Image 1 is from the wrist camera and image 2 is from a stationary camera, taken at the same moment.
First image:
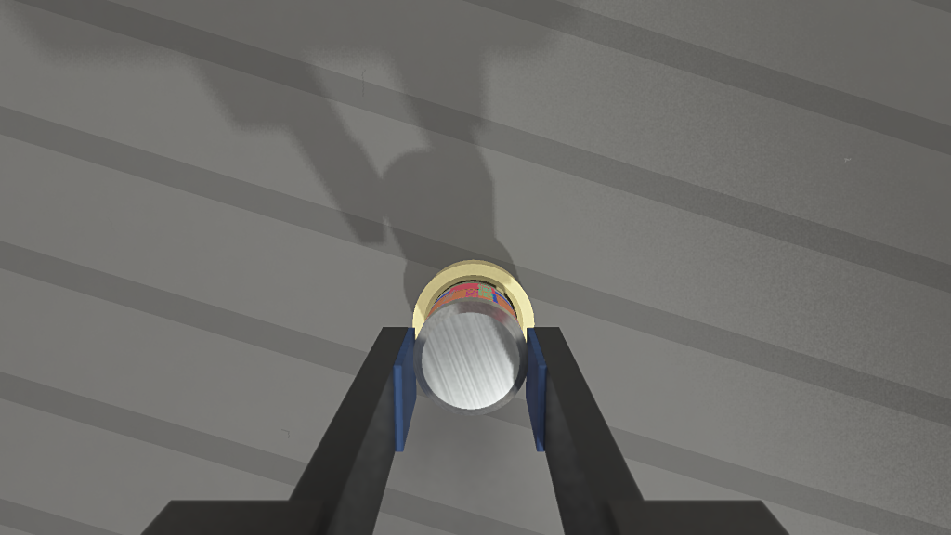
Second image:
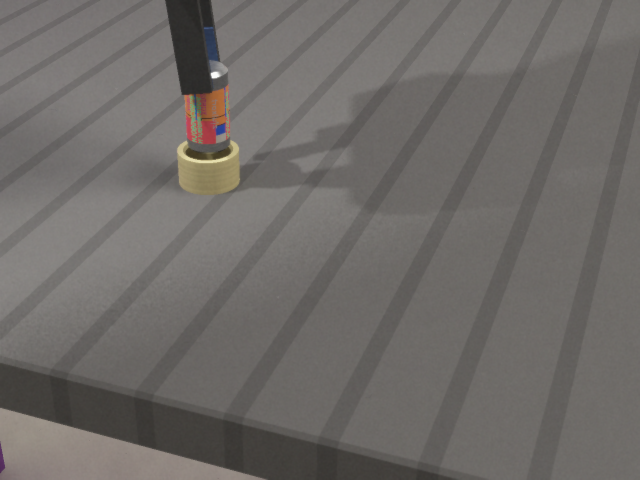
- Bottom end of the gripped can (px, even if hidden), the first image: (472, 323)
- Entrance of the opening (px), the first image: (473, 324)
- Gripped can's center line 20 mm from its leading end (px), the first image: (471, 336)
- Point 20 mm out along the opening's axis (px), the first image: (473, 337)
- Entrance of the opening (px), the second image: (208, 149)
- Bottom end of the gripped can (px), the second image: (209, 146)
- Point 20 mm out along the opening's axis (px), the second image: (206, 115)
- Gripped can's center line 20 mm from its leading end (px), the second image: (207, 112)
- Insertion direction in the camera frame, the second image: [-0.01, 0.86, 0.51]
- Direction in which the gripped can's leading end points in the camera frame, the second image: [-0.01, 0.86, 0.51]
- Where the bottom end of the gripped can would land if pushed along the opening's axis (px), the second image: (209, 149)
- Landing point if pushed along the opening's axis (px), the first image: (472, 322)

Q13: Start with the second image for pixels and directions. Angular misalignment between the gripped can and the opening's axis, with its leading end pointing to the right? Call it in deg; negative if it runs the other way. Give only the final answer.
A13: 0

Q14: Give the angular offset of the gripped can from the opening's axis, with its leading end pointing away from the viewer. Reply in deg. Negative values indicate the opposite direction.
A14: 0

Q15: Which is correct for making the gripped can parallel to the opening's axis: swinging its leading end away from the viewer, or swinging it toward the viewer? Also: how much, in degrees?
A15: 0°

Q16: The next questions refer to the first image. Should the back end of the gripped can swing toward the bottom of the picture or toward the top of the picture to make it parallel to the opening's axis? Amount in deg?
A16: 0°
